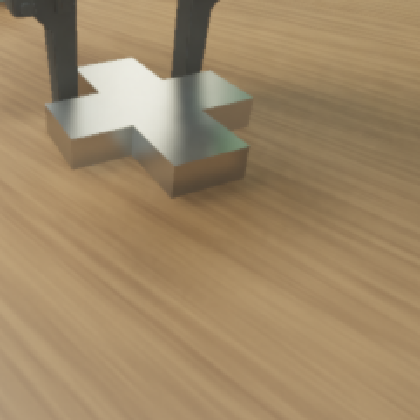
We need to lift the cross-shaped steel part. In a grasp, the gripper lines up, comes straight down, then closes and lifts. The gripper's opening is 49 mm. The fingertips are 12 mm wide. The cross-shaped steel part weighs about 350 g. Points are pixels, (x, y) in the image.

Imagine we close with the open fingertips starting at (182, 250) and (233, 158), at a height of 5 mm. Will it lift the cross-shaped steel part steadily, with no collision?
No
